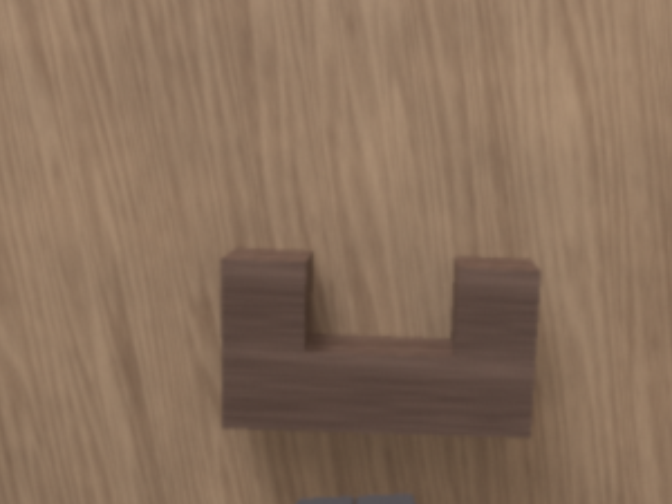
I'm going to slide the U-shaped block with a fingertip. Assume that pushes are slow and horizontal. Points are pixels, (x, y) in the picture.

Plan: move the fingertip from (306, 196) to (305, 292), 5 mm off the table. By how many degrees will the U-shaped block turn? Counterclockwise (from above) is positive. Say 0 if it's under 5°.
20
